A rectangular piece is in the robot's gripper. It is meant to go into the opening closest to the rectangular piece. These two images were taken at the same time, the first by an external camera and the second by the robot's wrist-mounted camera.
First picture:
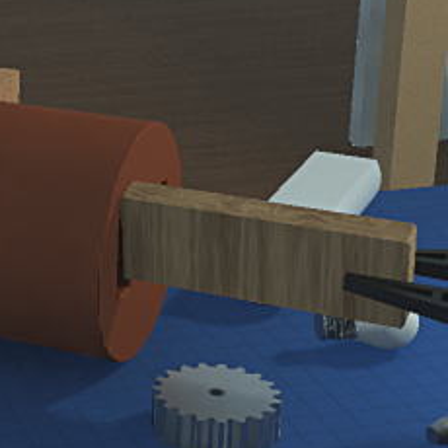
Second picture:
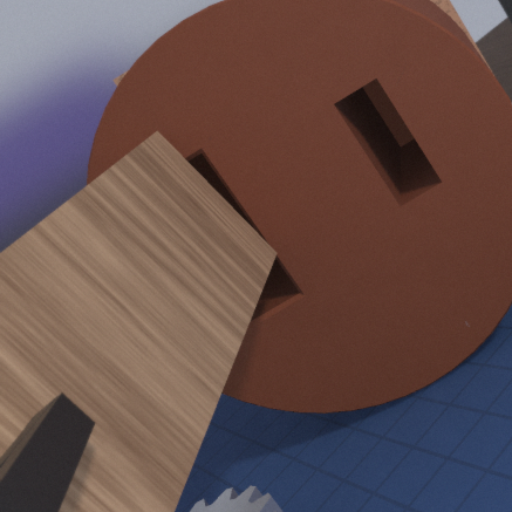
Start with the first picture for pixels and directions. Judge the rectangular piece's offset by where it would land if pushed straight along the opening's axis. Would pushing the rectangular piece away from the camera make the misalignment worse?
No
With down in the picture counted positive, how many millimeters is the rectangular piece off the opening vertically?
-8.3 mm
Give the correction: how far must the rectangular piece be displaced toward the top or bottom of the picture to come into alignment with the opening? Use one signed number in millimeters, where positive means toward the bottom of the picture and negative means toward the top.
+8.3 mm
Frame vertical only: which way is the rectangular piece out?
Toward the top
